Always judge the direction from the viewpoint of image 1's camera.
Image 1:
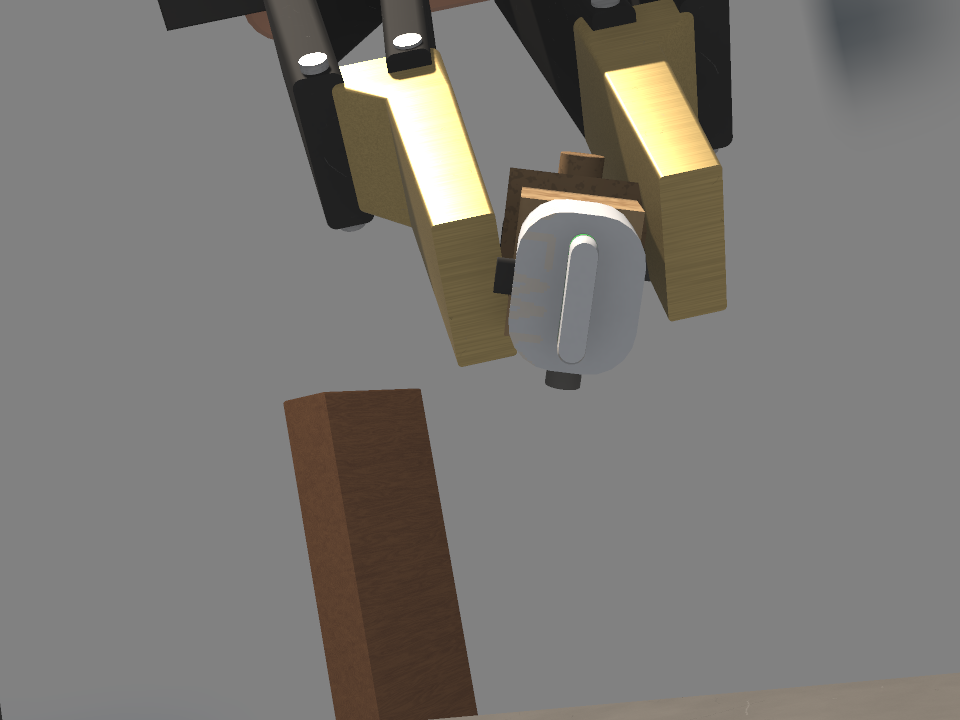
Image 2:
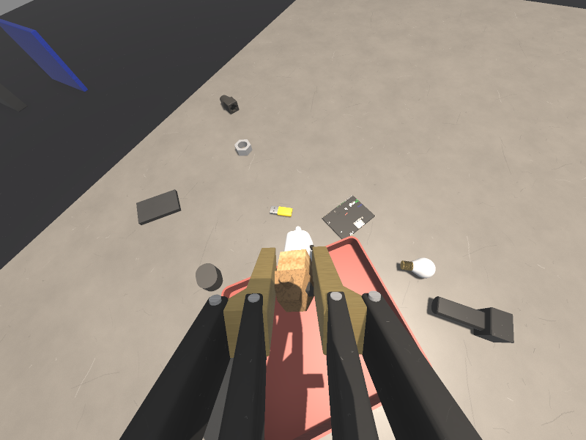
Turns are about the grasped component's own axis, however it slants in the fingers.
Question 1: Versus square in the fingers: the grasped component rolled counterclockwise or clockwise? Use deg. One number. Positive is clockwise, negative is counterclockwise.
18
